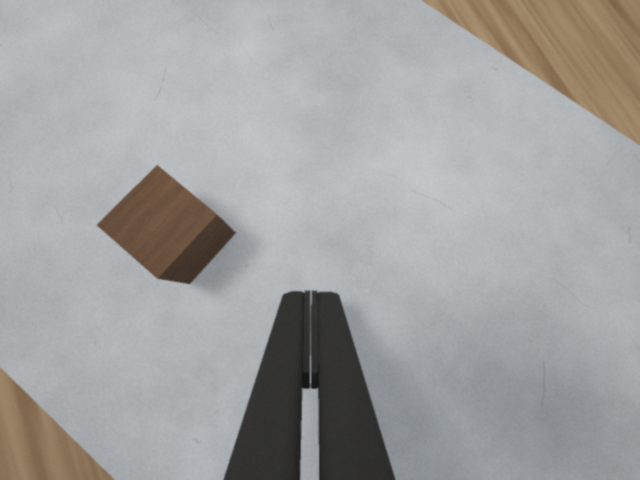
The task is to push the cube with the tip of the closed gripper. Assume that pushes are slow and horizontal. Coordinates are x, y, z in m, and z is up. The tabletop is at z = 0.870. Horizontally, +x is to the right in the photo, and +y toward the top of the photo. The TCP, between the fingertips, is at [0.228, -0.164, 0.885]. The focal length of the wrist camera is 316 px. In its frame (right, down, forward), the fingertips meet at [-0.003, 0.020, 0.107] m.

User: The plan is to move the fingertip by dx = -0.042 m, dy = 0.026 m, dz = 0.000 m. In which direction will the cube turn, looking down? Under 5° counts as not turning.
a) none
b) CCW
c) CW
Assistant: b

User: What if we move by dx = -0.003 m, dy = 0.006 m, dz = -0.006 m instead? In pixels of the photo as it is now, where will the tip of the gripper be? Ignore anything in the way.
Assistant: [303, 283]

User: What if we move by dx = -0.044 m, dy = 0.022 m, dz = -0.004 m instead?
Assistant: [189, 237]

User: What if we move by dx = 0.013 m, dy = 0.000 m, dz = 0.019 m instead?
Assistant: [357, 297]
